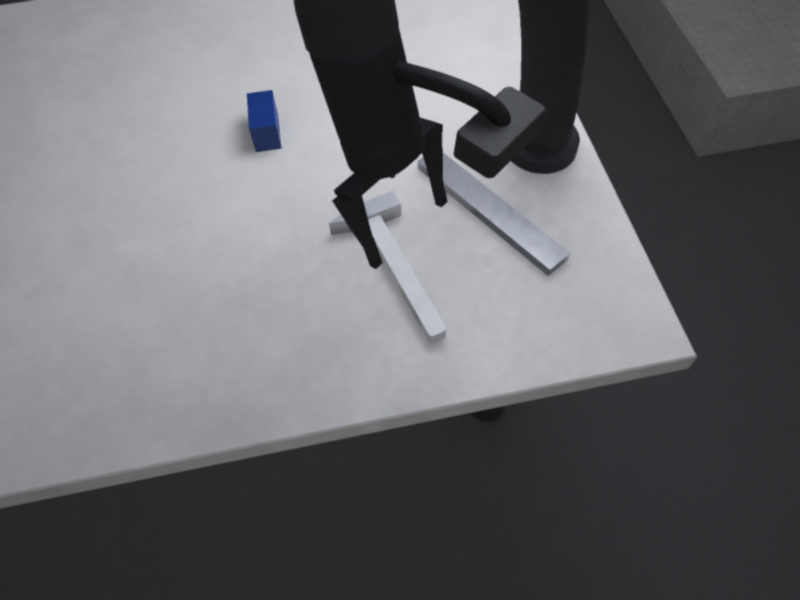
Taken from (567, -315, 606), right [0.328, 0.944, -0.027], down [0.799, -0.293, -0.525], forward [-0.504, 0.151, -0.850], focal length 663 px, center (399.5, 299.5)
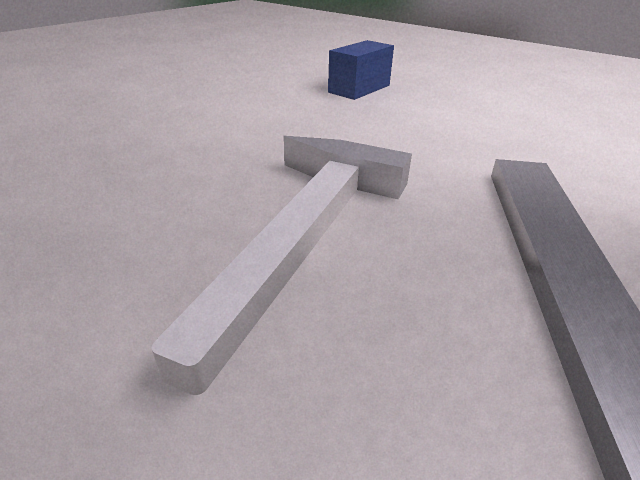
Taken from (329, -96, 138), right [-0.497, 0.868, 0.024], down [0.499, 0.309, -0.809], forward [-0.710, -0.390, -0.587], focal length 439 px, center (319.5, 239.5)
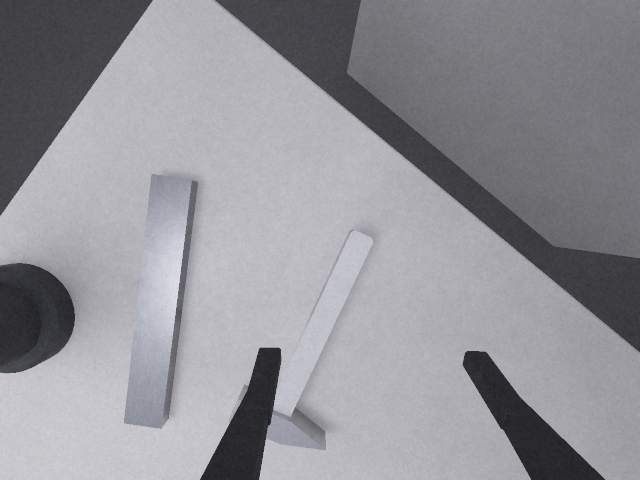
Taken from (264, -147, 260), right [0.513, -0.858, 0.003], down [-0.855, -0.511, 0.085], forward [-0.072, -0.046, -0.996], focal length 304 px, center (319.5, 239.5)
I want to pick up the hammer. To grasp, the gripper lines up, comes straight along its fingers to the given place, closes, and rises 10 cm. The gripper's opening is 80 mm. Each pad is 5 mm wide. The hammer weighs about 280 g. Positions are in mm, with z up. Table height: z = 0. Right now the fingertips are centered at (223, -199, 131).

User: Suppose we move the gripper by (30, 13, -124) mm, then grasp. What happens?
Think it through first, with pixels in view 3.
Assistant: Open fingertips: (304, 249) and (399, 251)
Their height above the table: 7 mm
Way in: clear.
The fingers overlap it by 10 mm from their tips.
Width at the pads: 24 mm
Once gripped, the pads press on it about 20° from head-on.
Weight: about 280 g
Center of mass: (277, 407)
That's more twist than the pads can resist.
Answer: It swings in the fingers, since they grip too far from its center of mass.
